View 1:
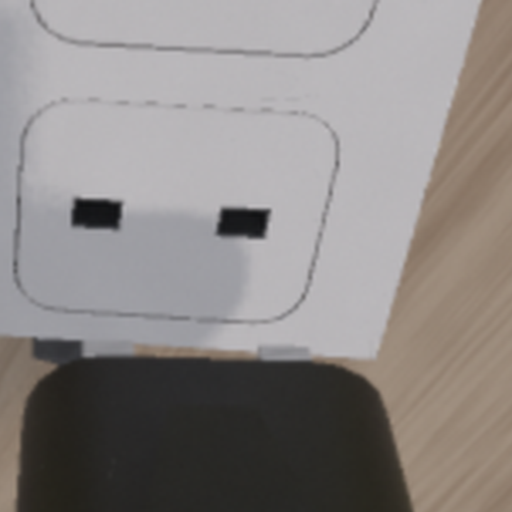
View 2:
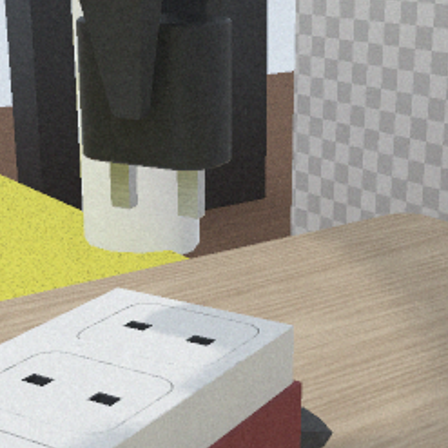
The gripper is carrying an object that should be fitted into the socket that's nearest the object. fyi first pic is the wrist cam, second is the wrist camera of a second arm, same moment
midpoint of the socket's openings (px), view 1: [169, 218]
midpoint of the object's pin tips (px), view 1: [193, 353]
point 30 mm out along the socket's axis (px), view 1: [178, 335]
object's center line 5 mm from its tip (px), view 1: [196, 377]
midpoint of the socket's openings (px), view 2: [168, 332]
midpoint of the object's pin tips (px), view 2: [157, 211]
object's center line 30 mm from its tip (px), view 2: [154, 103]
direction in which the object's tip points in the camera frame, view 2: [0.02, 0.94, 0.35]
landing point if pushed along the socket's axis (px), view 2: [160, 334]
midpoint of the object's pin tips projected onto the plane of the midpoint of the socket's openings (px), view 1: [180, 206]
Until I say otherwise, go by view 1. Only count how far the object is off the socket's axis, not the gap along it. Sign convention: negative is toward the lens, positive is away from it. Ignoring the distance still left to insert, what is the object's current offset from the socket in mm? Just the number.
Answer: -1.8
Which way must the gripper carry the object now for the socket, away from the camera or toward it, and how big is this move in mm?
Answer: Away from the camera, 1.8 mm.
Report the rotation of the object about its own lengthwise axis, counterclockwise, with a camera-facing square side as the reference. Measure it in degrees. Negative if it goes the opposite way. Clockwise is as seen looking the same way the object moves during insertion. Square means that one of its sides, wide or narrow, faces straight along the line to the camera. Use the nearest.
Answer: -9
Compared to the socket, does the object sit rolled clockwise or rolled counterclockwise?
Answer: counterclockwise
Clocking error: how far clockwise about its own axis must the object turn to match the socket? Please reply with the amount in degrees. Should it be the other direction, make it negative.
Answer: 2
